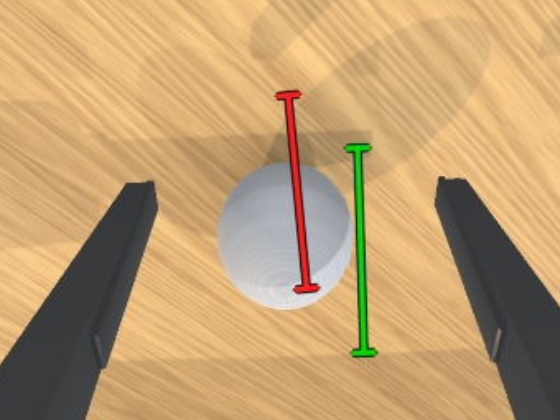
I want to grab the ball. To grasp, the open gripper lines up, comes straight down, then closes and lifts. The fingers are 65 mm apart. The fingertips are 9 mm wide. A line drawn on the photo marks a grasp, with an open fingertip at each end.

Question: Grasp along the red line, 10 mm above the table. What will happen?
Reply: It's held firmly, and lifts cleanly.
